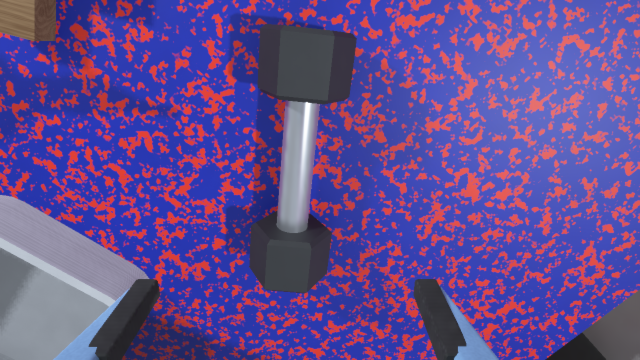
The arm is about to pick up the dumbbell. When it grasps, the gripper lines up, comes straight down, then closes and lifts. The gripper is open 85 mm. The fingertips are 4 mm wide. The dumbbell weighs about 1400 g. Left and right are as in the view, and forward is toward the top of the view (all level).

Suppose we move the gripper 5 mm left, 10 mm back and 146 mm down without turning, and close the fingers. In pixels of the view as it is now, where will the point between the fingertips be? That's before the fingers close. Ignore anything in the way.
[296, 172]

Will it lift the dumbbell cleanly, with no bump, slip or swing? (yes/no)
no
